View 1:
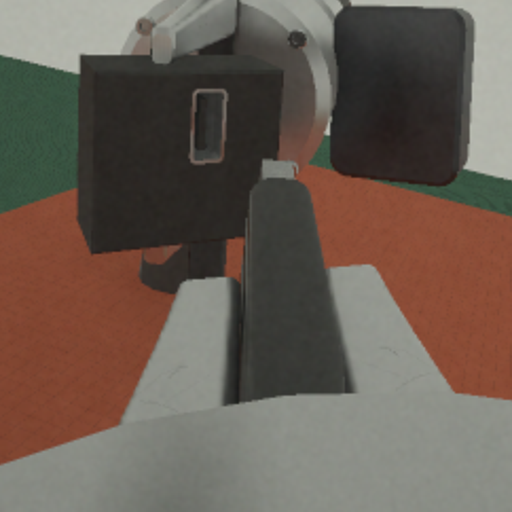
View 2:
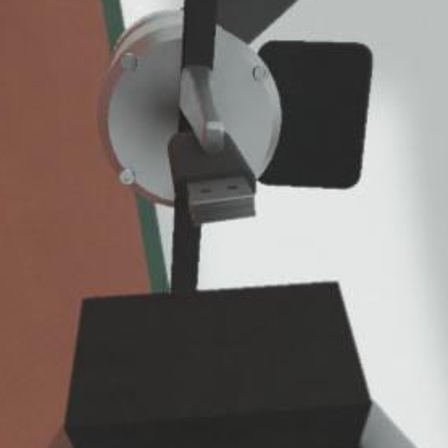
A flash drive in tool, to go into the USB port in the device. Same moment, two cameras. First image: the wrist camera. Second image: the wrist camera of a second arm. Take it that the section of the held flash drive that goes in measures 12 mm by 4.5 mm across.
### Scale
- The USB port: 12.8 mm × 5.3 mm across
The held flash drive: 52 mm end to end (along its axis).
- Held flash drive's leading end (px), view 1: (272, 198)
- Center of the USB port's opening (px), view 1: (208, 126)
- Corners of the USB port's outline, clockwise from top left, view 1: (195, 92), (224, 91), (220, 159), (192, 160)
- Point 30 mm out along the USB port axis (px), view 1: (271, 177)
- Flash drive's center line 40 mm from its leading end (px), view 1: (285, 379)
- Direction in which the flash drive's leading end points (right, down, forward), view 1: [-0.08, -0.26, 0.96]
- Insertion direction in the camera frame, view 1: [-0.42, -0.19, 0.88]
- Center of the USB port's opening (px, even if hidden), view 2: (258, 347)
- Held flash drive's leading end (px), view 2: (224, 210)
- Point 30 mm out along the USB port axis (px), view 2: (240, 212)
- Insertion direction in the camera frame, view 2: [0.08, 0.71, -0.70]
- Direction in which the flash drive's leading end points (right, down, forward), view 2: [0.16, 0.41, -0.90]
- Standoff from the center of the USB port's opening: 3.1 cm
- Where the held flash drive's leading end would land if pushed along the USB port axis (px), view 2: (237, 348)
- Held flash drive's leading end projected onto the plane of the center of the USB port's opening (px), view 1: (208, 142)
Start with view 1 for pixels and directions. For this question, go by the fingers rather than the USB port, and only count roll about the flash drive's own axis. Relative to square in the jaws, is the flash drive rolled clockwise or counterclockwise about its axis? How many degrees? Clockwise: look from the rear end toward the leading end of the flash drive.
Clockwise, 10°
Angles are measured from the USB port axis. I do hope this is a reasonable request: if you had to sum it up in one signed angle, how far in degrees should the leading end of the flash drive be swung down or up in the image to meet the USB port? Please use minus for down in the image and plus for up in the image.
-3°
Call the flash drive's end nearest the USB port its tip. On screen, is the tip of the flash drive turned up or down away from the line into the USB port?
up
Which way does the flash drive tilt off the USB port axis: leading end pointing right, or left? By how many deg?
Right, 21°
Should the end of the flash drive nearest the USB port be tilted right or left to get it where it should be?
left
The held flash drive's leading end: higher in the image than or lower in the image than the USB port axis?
Lower
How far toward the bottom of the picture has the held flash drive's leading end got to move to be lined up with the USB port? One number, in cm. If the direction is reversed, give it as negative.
-0.3
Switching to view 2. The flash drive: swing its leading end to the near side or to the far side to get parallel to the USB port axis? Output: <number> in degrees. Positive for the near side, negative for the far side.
-20
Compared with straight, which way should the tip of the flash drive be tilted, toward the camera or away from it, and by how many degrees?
Away from the camera, 20°
